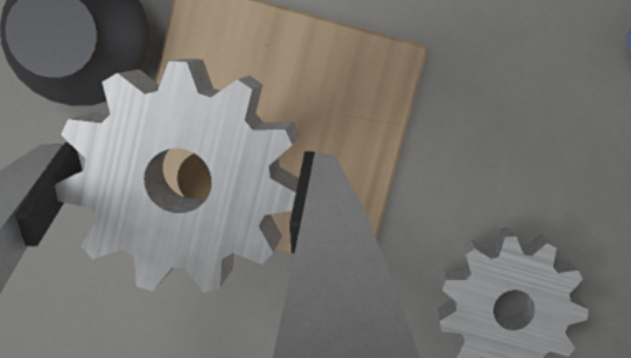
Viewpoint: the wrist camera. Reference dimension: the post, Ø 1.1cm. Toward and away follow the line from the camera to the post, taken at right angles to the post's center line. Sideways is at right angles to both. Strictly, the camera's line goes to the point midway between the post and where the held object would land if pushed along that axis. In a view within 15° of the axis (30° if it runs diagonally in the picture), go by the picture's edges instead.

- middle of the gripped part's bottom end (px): [194, 169]
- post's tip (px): [205, 179]
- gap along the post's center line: 7 mm
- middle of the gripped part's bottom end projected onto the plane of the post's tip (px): [205, 163]
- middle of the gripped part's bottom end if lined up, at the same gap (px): [195, 185]
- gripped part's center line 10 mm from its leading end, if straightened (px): [178, 178]

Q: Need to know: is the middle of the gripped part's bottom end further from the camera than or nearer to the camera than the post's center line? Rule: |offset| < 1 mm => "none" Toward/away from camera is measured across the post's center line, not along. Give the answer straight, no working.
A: nearer

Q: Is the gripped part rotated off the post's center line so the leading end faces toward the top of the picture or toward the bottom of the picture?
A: up

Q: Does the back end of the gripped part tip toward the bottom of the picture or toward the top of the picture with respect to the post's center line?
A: down
